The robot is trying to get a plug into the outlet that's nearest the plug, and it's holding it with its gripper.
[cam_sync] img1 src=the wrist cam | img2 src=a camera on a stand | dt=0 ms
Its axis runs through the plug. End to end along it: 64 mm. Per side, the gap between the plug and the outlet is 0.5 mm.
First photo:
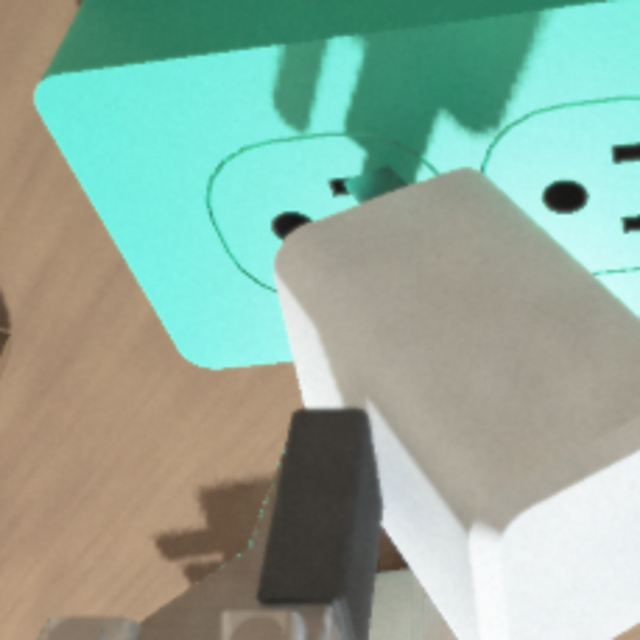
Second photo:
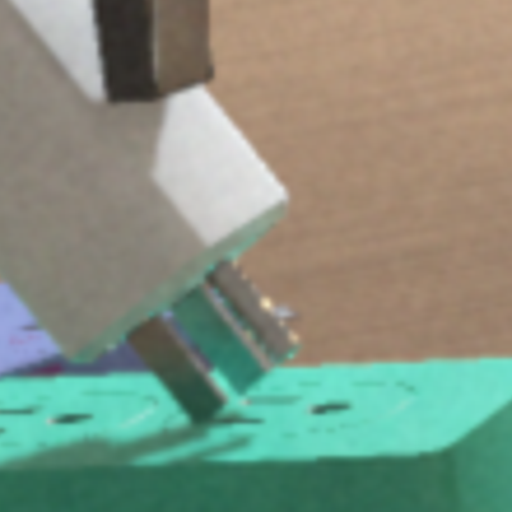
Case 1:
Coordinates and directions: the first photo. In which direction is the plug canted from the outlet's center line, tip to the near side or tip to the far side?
Far side
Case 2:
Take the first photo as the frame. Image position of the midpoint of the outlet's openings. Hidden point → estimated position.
(335, 223)
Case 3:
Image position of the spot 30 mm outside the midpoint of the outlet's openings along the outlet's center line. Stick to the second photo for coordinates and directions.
(261, 193)
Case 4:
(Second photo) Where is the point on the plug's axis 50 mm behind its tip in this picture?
(26, 86)
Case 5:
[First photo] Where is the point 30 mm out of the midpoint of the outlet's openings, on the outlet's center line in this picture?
(302, 393)
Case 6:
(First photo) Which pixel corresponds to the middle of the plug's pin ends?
(337, 227)
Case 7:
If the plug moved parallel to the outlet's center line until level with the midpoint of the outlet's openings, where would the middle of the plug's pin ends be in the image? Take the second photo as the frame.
(265, 416)
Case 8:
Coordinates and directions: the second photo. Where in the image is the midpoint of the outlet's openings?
(289, 409)
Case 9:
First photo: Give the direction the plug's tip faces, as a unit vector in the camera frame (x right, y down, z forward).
[-0.54, -0.53, 0.66]
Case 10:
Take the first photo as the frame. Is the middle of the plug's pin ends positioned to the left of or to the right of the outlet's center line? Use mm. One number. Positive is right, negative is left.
0.4
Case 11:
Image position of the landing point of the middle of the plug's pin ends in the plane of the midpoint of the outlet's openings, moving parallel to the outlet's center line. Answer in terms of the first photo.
(342, 202)
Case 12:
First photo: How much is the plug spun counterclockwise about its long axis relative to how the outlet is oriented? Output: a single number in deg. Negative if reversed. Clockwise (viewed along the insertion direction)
-9
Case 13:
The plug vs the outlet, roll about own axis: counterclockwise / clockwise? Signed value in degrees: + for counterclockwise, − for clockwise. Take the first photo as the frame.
-9
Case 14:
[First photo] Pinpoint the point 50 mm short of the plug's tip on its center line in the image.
(539, 467)
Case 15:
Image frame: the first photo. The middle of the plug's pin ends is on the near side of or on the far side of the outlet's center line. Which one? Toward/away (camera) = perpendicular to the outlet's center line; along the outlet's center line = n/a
Near side
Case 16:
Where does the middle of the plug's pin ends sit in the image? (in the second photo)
(260, 380)
